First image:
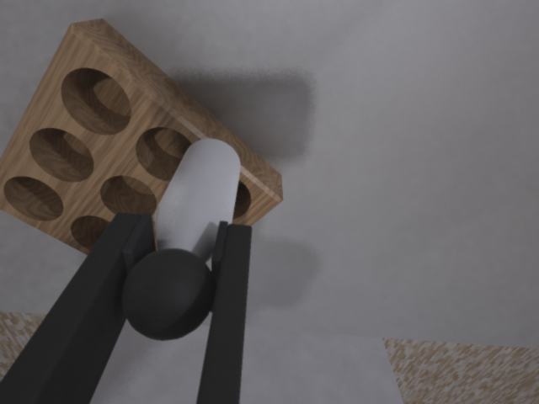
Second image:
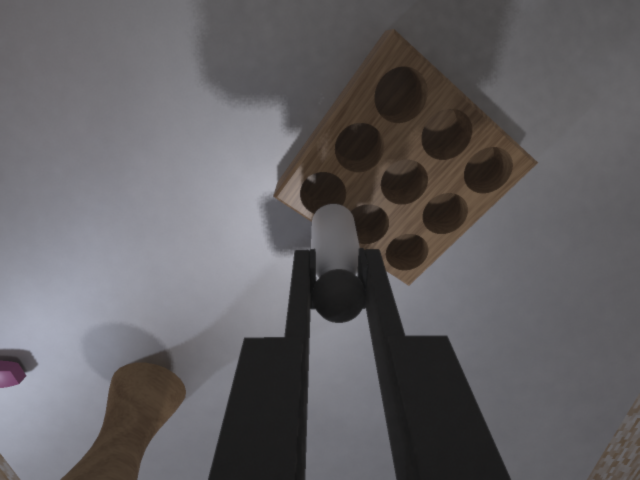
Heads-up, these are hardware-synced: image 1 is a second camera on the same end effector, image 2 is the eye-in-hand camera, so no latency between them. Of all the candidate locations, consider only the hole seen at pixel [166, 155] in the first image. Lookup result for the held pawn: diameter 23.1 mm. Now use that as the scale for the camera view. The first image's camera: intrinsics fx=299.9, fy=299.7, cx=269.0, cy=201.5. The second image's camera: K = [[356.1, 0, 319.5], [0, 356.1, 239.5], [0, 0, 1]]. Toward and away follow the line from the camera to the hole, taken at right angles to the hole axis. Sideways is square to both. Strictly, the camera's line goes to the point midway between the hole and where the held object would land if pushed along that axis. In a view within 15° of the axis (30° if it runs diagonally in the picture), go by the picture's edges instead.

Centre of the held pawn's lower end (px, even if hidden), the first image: (212, 164)
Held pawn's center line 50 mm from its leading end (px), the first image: (184, 249)
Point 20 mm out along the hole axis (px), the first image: (150, 181)
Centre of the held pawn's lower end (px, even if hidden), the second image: (332, 223)
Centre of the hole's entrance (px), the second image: (366, 224)
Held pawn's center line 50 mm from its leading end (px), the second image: (337, 274)
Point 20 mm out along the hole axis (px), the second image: (371, 242)
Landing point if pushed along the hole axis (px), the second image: (332, 223)
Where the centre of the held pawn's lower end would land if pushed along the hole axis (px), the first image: (212, 164)

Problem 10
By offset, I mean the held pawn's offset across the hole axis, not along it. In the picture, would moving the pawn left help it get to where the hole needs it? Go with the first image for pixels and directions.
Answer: Yes

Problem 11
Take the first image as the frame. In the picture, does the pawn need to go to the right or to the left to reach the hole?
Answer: It needs to go to the left.
